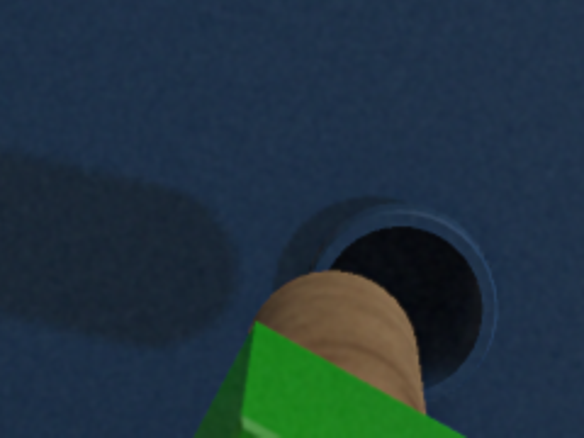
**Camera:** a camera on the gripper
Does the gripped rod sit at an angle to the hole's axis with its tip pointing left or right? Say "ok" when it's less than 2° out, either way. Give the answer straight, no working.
ok
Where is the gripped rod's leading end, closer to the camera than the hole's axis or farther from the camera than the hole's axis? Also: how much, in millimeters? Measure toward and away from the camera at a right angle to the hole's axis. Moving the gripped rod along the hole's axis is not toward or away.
0.3 mm farther
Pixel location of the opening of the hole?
[400, 309]
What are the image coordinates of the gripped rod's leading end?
[330, 354]
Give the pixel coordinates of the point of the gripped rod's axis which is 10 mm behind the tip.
[330, 391]
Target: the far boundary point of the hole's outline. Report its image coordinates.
[405, 393]
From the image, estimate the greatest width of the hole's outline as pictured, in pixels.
167
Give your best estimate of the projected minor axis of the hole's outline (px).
163
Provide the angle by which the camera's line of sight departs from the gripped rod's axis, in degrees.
23.2
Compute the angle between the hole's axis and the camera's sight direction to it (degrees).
21.8
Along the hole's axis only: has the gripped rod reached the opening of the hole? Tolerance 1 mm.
no
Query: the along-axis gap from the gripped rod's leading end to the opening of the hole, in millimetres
11.7
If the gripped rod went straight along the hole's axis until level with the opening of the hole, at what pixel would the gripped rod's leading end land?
[331, 316]
